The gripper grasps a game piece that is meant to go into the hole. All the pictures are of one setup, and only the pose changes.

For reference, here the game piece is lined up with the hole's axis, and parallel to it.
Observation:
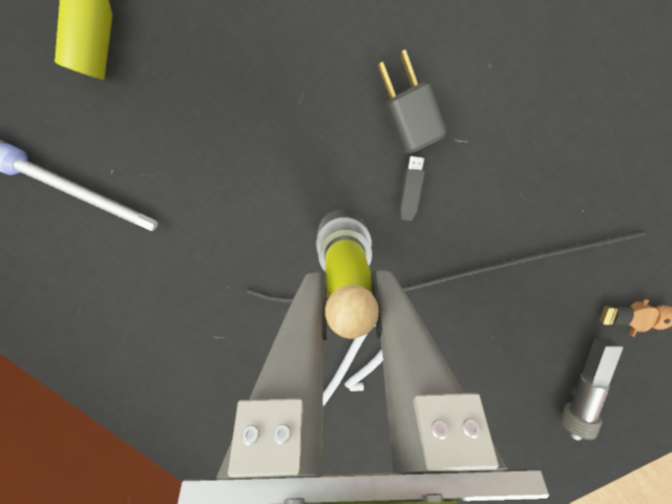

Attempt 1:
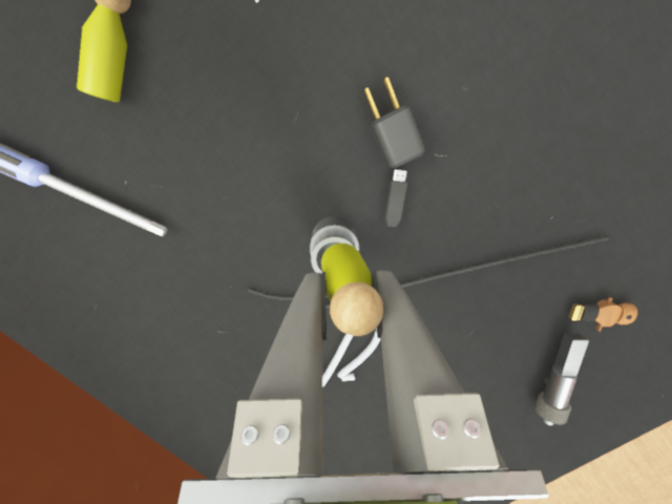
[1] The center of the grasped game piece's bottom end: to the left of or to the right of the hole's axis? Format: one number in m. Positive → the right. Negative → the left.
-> 0.0037

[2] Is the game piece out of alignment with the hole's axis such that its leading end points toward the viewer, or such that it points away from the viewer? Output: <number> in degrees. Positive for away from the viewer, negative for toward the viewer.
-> 4

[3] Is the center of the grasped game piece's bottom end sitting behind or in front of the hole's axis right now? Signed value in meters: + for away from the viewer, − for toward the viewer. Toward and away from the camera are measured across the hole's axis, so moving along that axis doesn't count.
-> -0.0081

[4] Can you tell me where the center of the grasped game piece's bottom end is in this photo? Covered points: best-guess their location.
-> [341, 262]
